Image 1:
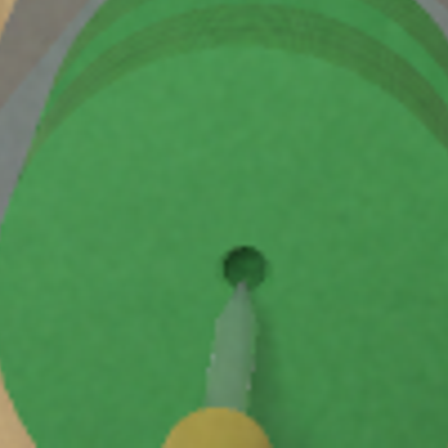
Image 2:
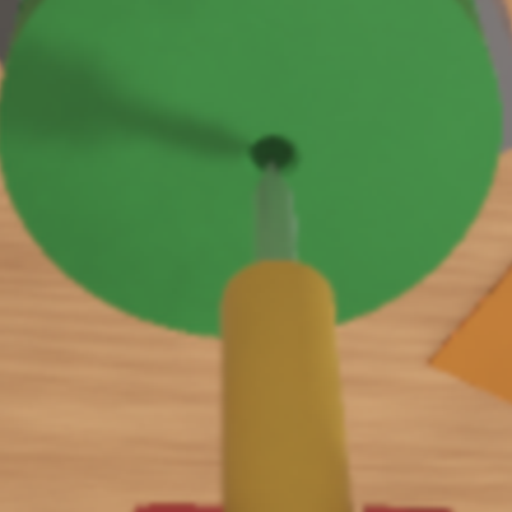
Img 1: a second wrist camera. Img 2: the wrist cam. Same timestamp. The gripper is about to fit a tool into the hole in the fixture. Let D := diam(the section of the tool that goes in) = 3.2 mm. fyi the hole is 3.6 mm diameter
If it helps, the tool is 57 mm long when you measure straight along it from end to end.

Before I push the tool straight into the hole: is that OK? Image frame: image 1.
Yes. It's lined up and straight, so guide it straight in.
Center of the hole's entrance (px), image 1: (244, 273)
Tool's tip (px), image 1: (242, 283)
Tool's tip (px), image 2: (271, 164)
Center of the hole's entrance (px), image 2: (271, 157)
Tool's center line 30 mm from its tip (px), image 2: (283, 426)
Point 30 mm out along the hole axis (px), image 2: (281, 415)
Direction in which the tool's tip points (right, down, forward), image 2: [-0.01, -0.56, 0.83]
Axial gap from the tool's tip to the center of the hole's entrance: 1 mm
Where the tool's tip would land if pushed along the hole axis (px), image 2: (270, 156)
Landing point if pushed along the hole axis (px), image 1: (244, 274)
